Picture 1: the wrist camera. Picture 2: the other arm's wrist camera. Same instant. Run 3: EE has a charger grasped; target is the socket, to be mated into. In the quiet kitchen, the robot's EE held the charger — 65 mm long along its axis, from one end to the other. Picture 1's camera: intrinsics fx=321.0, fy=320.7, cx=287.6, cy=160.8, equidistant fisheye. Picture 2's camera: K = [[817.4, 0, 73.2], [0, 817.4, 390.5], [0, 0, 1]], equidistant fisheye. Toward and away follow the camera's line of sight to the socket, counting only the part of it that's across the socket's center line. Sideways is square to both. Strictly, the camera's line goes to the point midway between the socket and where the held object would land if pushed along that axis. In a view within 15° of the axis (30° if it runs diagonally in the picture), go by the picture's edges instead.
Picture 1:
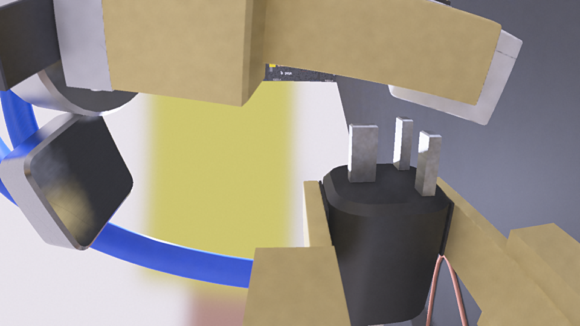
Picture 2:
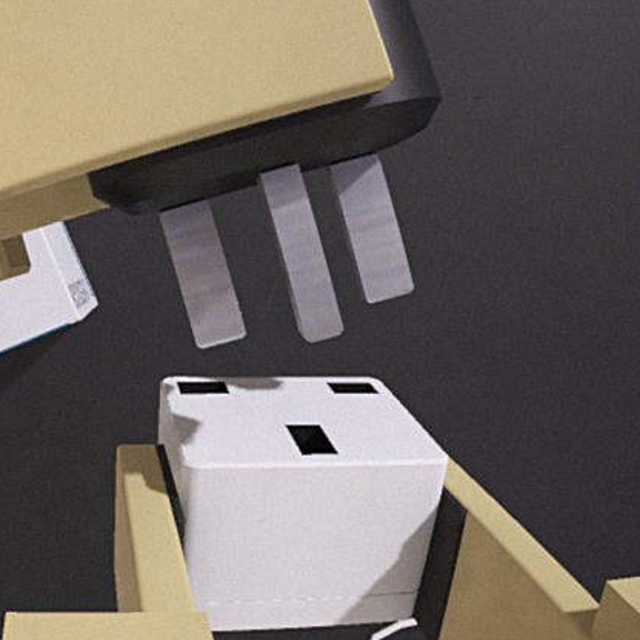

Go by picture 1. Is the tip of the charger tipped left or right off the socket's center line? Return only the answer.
Left

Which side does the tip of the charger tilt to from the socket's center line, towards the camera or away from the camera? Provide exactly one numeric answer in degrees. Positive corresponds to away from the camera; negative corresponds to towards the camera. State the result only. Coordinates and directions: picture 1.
+13

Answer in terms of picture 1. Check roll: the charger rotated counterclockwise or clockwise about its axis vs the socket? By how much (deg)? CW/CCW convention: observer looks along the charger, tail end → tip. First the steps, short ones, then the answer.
Across its tip, its midline runs from x=350, y=124 to x=422, y=124
Matched to the socket, that would run from x=350, y=123 to x=424, y=125
So it's rolled about 9° clockwise
=> Clockwise, 9 degrees

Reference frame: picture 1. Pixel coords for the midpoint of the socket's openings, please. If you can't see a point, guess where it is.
x=429, y=87

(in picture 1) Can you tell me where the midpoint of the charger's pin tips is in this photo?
x=387, y=124

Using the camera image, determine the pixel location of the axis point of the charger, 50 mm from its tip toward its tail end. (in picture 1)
x=374, y=262

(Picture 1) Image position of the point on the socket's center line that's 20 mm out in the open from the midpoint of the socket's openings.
x=406, y=143

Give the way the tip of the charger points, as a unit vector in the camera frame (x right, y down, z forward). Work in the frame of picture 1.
[-0.02, -0.95, -0.31]

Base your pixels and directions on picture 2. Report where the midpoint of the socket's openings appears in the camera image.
x=296, y=414

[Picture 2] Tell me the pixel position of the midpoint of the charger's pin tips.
x=314, y=327

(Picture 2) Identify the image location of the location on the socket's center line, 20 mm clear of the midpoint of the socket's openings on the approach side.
x=310, y=264

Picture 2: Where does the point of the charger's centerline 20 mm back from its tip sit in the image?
x=266, y=157

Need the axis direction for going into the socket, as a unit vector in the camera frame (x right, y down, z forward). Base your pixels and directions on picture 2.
[0.00, 0.93, 0.37]

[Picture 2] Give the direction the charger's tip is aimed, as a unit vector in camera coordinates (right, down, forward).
[0.29, 0.95, 0.13]

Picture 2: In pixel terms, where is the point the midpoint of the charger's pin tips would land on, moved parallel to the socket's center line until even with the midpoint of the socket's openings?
x=301, y=442

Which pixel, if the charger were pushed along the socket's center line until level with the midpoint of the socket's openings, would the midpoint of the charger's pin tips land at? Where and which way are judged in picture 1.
x=403, y=80

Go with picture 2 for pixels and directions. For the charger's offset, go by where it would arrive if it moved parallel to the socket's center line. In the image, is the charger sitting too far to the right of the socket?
Yes

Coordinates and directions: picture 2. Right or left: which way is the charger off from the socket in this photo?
It's off to the right.
